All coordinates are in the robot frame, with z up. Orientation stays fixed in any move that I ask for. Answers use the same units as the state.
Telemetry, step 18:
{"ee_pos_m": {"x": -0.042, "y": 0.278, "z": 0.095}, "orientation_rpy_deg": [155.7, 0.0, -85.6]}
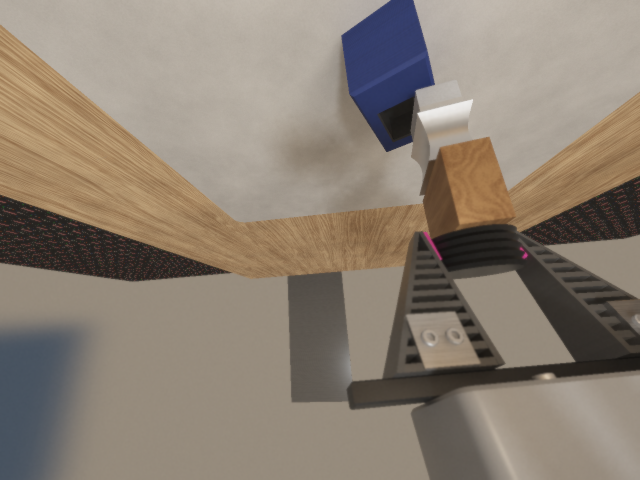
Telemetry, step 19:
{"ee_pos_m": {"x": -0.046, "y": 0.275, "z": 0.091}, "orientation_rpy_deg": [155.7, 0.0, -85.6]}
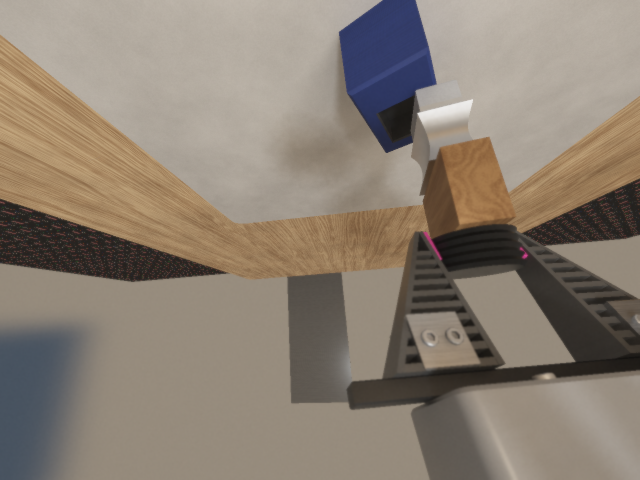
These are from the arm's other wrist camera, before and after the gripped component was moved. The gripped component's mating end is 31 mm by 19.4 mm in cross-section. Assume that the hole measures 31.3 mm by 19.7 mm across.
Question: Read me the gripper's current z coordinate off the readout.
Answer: 0.091 m

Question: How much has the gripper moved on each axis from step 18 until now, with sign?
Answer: {"x": -0.004, "y": -0.003, "z": -0.004}

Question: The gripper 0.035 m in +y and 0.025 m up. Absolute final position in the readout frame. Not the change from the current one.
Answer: {"x": -0.046, "y": 0.310, "z": 0.116}

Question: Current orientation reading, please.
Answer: [155.7, 0.0, -85.6]
